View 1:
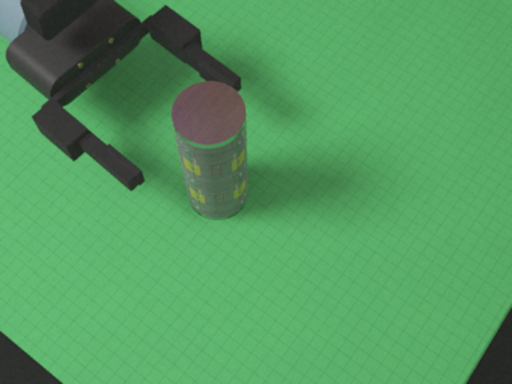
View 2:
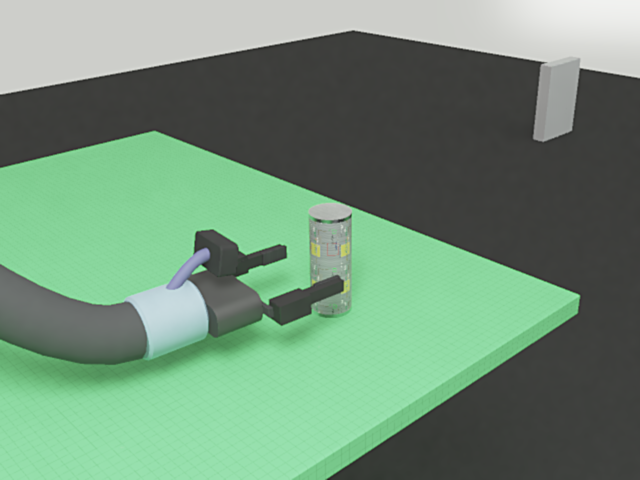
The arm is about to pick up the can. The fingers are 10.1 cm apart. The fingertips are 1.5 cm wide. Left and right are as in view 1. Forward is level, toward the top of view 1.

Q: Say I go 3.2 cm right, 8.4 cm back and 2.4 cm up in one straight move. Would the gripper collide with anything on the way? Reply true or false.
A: true
